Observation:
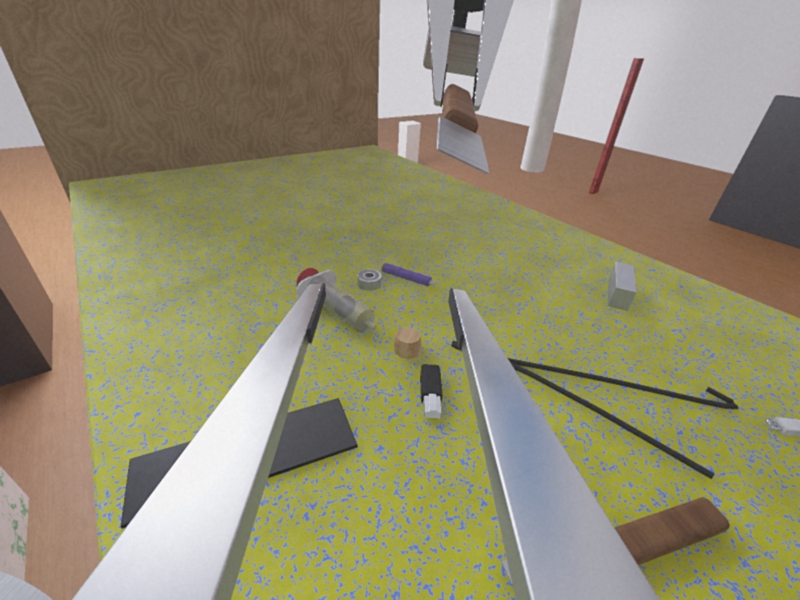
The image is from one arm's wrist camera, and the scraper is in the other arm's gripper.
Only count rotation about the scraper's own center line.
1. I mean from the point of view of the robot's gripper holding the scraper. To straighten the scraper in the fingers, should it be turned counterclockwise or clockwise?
clockwise
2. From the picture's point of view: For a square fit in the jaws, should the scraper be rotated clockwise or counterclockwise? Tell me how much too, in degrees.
counterclockwise, 18°
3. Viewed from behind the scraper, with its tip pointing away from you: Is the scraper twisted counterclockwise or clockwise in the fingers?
counterclockwise
